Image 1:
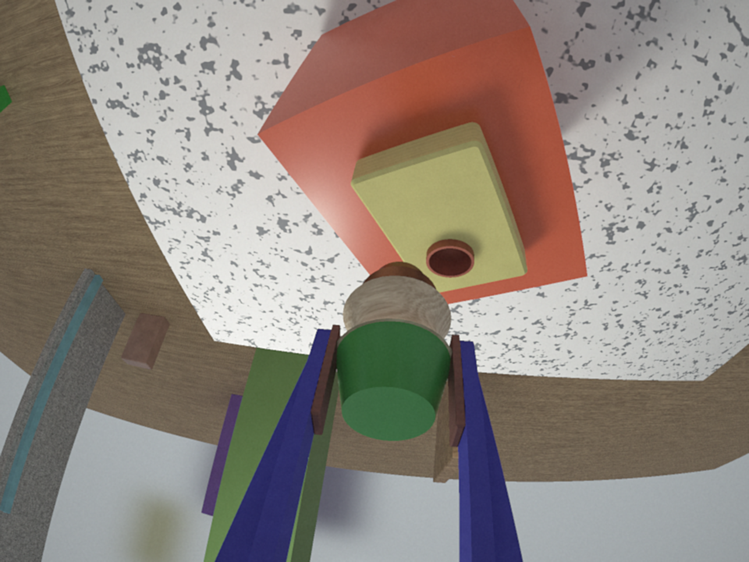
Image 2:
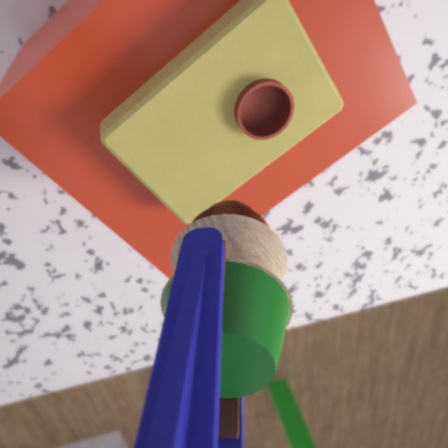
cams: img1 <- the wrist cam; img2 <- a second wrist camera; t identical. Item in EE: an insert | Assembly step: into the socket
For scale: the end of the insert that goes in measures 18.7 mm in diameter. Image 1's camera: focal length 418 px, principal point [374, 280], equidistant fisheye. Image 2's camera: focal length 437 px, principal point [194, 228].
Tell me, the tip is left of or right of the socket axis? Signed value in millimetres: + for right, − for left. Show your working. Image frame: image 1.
Tip at [399, 282], socket at [450, 262]
Gap along the axis ≈ 32.1 mm
Pushed straight in, it lands at [406, 218]
Its miss has a component of 45.7 px left
Scale that way ≈ 2.38 px/mm
Offset = 45.7 / 2.38 = 19.2 mm
Answer: -19.2
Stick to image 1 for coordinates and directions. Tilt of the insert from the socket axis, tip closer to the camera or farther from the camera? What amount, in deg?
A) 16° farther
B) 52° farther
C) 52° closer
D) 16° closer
A
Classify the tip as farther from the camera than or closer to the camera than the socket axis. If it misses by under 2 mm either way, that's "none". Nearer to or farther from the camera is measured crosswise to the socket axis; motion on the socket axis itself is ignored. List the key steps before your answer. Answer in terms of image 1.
Image 1: tip at [399, 282], socket at [450, 262]
Image 2: tip at [230, 222], socket at [266, 111]
Let g be the gap along the axis, d the offset away from image 1's camera, and s the offset to the right in image 1
s ≈ -19.2 mm
In image 1 it looks 7.1 mm out along the axis: 0.76 g + 0.64 d + 0.04 s = 7.1
In image 2 it looks -32.1 mm across the axis (right is positive): 0.85 d + 0.52 s = -32.1
Solving: g = 32.3 mm, d = -26.0 mm
Answer: closer
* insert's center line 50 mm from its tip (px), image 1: [390, 396]
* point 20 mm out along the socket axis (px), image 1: [449, 299]
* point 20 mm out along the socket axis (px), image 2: [285, 132]
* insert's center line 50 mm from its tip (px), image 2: [223, 345]
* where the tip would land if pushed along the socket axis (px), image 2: [208, 177]
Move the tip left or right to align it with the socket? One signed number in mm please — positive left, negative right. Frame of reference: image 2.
-20.8
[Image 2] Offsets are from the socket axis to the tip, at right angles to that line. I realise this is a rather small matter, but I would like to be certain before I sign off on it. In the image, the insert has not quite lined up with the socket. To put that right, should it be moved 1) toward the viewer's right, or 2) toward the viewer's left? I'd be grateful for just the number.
1
